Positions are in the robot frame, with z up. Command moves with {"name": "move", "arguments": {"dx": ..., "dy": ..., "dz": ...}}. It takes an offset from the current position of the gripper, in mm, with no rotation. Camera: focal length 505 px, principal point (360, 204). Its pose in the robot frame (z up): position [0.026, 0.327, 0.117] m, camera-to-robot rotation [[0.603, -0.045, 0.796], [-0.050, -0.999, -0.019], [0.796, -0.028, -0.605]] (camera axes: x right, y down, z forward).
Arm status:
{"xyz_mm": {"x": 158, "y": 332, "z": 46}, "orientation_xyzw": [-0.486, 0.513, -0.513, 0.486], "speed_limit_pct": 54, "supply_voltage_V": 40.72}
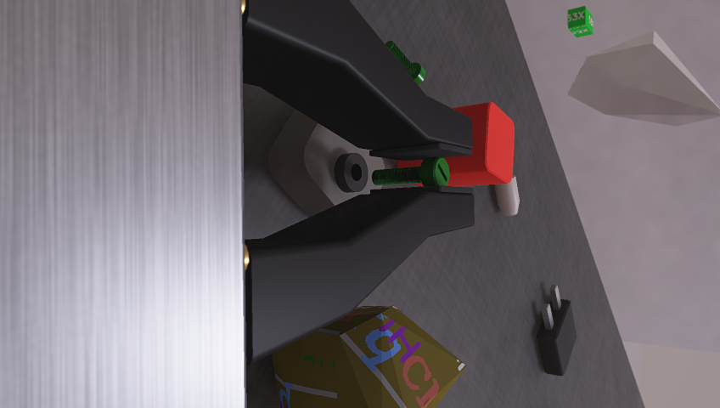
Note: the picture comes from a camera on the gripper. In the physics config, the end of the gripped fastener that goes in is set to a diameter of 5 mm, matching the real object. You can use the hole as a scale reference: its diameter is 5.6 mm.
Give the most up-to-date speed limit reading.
54%
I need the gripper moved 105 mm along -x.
{"name": "move", "arguments": {"dx": -105, "dy": 0, "dz": 0}}
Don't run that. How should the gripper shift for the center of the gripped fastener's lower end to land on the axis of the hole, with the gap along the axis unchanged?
{"name": "move", "arguments": {"dx": -1, "dy": 2, "dz": 0}}
